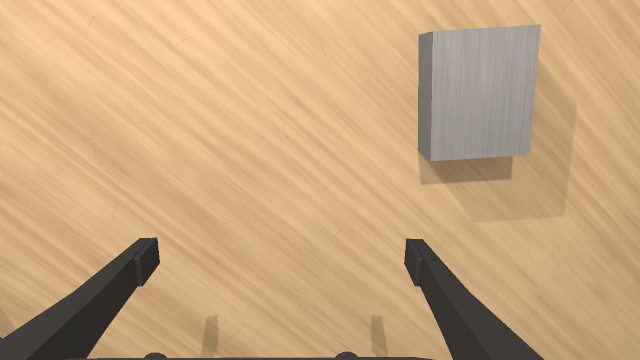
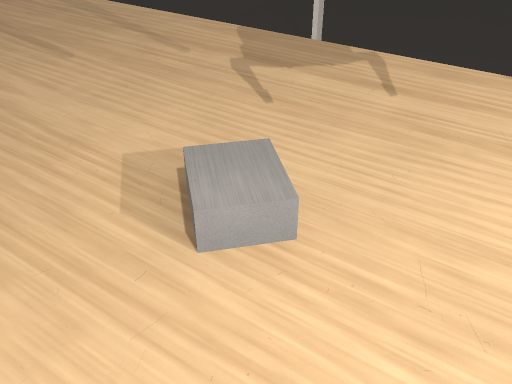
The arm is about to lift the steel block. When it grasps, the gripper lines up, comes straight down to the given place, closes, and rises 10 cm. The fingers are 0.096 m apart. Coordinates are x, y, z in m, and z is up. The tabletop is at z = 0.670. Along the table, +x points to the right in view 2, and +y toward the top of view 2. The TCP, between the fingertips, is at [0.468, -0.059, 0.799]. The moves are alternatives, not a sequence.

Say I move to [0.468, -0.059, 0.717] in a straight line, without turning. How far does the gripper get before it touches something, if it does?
All the way

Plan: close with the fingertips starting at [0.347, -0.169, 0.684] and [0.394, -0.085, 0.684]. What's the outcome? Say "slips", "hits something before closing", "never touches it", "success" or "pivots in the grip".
hits something before closing

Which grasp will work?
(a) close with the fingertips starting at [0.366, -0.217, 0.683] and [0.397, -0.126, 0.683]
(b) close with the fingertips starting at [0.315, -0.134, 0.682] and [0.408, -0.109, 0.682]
(b)

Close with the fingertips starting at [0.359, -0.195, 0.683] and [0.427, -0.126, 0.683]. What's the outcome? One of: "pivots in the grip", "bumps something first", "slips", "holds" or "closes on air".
slips

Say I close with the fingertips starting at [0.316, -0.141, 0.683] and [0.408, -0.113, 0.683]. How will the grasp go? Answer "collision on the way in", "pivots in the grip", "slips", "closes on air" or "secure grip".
secure grip

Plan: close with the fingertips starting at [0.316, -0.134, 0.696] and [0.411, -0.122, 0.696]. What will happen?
It's held firmly, and lifts cleanly.

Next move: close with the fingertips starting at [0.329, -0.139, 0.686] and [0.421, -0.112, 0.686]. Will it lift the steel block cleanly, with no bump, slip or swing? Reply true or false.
true

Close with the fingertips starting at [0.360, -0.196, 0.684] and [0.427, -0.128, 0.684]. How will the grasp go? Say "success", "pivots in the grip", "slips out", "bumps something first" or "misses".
slips out

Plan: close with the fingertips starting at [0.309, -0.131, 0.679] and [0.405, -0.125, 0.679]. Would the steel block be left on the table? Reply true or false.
false

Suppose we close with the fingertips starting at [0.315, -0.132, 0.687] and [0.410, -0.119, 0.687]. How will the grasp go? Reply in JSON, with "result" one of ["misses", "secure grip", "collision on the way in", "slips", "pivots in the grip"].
{"result": "secure grip"}

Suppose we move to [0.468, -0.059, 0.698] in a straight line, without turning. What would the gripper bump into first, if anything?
Nothing
